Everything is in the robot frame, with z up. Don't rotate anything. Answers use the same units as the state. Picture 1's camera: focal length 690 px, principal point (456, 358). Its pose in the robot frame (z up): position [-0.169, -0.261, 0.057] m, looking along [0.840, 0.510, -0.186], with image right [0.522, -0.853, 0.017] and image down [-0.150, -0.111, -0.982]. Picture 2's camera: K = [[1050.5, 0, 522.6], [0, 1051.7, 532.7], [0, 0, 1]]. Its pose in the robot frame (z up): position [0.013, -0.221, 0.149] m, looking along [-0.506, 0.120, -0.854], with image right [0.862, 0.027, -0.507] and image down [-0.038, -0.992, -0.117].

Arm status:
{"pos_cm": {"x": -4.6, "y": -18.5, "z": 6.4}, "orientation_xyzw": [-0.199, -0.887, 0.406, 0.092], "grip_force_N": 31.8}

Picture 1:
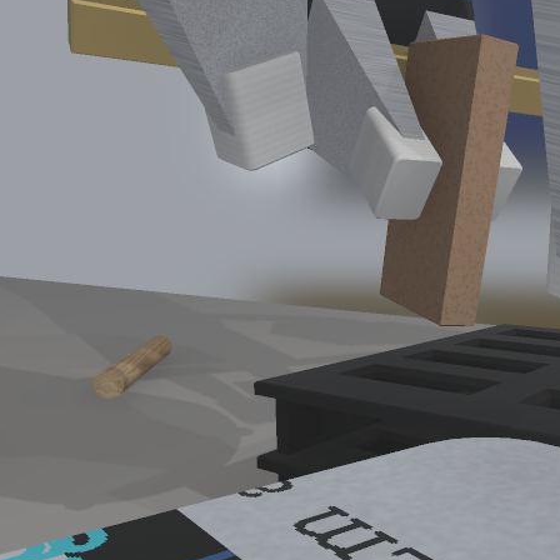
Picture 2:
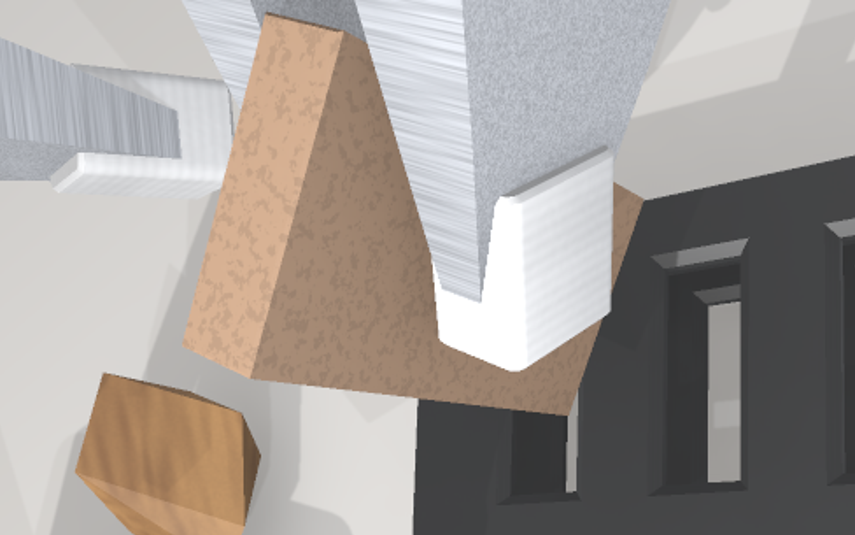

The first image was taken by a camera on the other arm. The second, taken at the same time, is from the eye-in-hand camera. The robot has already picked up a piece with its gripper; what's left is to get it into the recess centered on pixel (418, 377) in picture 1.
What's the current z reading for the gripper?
6.4 cm

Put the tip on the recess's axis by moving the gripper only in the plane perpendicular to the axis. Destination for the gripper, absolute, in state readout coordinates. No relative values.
{"x": -5.8, "y": -19.2, "z": 6.4}

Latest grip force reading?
31.8 N
